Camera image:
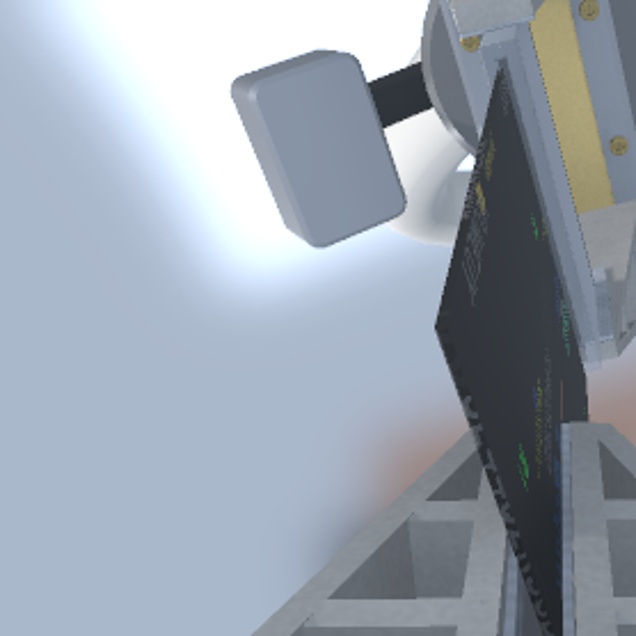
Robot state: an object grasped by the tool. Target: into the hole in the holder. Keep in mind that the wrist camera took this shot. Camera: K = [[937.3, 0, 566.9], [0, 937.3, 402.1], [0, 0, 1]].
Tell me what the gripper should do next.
It's lined up and straight, so push it straight in.
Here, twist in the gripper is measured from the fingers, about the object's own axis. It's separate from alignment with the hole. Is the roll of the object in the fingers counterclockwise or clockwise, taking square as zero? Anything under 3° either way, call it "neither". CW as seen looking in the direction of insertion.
Counterclockwise
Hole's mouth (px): (545, 224)
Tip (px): (545, 236)
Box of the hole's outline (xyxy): [499, 65, 585, 358]
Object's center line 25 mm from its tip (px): (544, 301)
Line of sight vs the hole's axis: 20°
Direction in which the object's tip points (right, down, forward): [-0.01, -0.51, 0.86]
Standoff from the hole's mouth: 0.0056 m
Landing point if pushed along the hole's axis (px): (545, 224)
